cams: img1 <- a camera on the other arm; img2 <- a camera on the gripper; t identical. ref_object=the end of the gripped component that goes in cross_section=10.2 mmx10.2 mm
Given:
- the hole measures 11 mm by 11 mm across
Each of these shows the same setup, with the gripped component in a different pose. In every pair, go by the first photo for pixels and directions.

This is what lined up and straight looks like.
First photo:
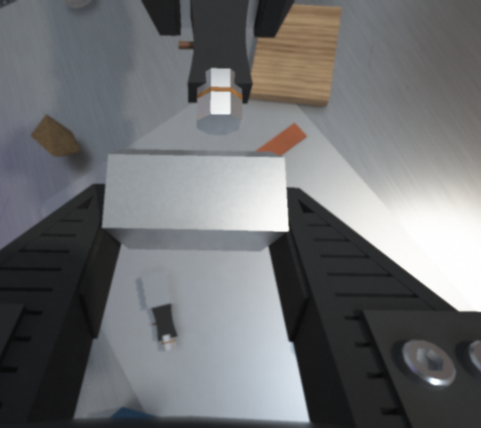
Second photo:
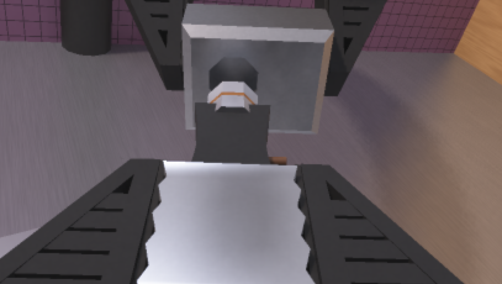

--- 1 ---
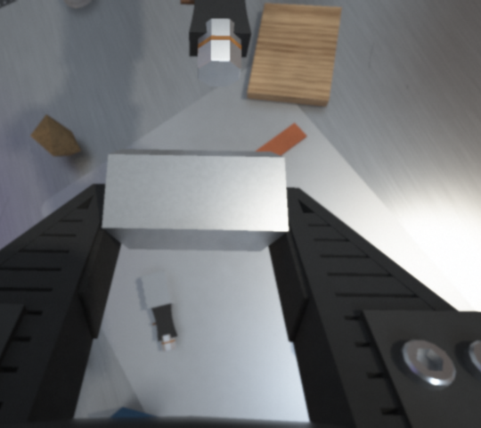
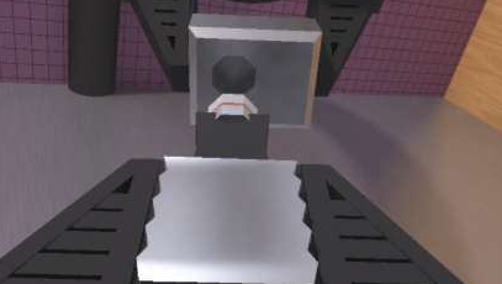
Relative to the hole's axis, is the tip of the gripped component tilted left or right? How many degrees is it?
0°

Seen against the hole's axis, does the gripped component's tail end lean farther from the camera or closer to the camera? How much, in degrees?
0°

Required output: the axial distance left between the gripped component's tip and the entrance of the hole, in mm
24 mm

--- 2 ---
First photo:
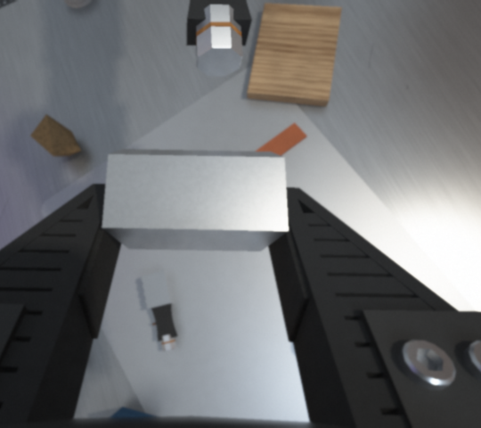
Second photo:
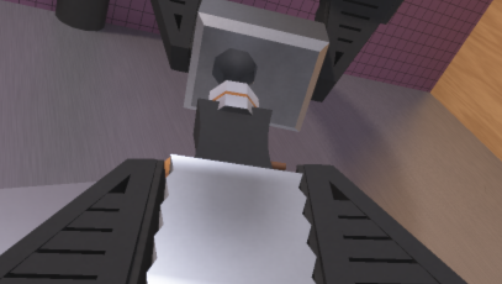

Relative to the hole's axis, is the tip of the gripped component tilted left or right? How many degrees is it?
right, 2°

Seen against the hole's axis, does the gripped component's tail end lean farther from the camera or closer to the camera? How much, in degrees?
0°

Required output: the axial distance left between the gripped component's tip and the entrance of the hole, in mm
24 mm

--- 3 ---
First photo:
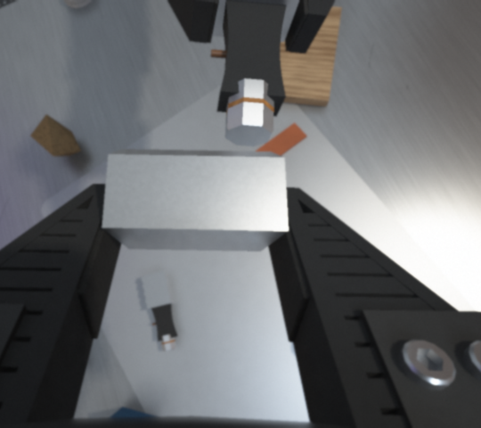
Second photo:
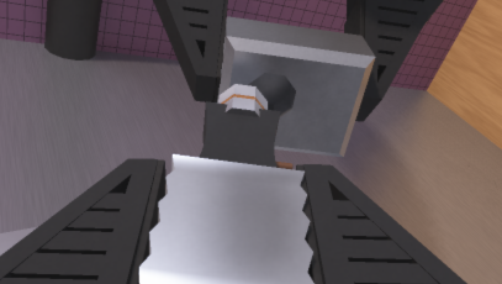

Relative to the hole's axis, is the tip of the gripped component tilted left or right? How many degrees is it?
left, 3°

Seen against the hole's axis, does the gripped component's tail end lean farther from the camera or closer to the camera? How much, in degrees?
farther, 2°

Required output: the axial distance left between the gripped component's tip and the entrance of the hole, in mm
8 mm

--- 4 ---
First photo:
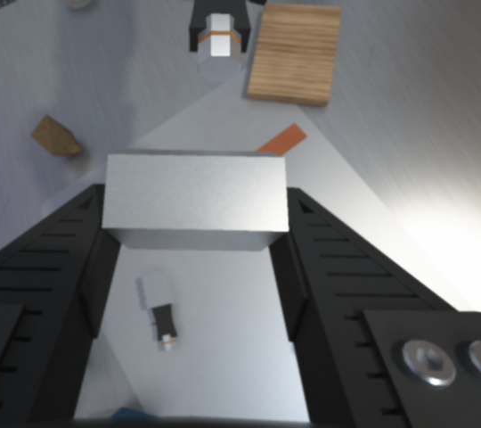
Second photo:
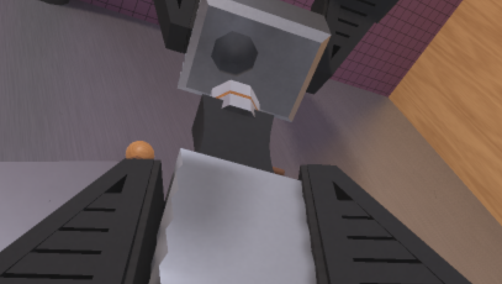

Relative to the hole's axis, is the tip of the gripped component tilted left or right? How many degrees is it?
0°

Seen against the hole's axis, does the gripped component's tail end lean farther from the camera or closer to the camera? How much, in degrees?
0°

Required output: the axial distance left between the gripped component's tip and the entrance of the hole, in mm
25 mm

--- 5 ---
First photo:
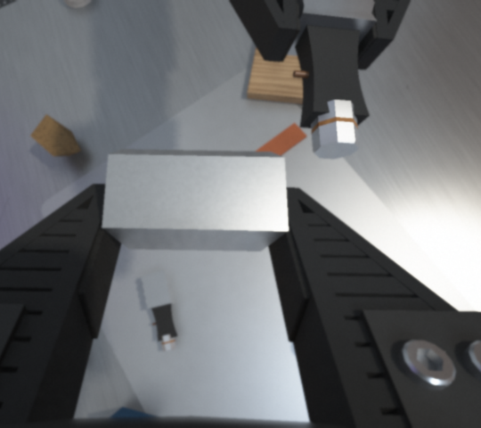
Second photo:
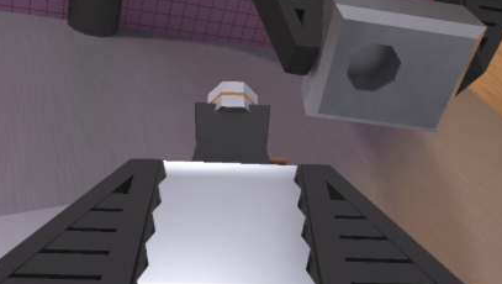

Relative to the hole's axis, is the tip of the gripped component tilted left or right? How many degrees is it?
0°

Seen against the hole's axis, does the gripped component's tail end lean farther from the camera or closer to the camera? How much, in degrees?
0°

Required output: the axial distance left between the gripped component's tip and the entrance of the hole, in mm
9 mm
